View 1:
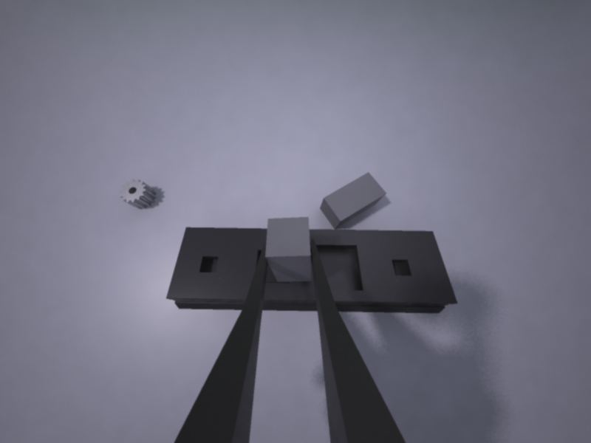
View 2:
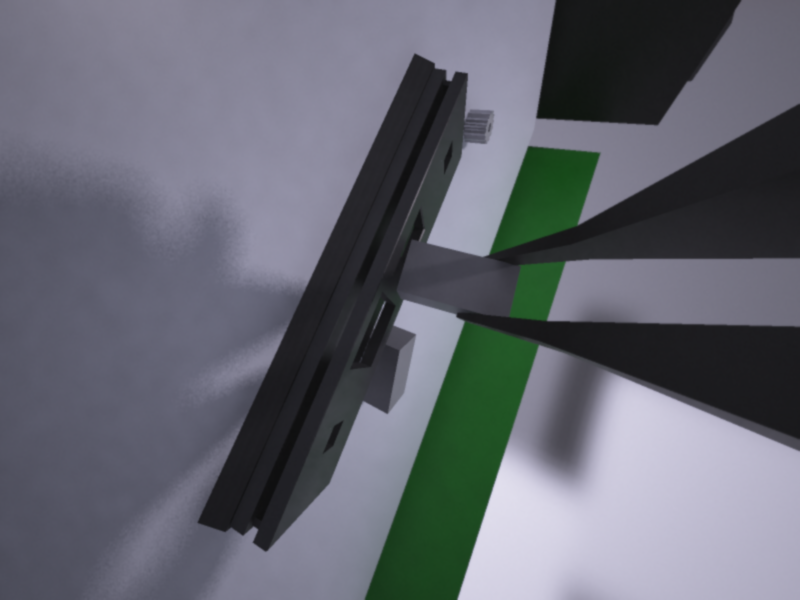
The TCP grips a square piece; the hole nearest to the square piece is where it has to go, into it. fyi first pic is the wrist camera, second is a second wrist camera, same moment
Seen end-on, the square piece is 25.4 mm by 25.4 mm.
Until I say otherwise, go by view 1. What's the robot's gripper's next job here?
Tilt the square piece's rear end 5° right and 5° closer to the camera, pivoting on its tip. Shift the square piece 16.7 mm left and 2.1 mm farther from the camera. Then push it straight in.
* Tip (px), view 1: (294, 265)
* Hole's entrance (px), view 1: (273, 265)
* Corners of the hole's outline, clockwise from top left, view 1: (258, 249), (289, 250), (288, 282), (255, 281)
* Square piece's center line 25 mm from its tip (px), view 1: (291, 252)
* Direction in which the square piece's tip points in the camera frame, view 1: [0.09, 0.55, 0.83]
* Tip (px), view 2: (406, 271)
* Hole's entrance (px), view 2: (414, 240)
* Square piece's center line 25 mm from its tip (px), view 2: (454, 284)
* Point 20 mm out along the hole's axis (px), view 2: (450, 252)
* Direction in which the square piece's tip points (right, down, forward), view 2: [-0.95, -0.26, 0.16]
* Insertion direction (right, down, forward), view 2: [-0.91, -0.33, 0.25]
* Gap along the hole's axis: 2.3 mm
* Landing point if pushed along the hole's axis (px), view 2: (402, 269)
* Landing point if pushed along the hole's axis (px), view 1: (294, 265)
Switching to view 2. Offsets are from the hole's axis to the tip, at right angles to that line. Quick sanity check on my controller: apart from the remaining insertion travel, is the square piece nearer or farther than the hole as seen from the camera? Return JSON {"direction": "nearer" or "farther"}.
{"direction": "nearer"}
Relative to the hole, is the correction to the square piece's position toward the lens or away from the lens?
Away from the lens
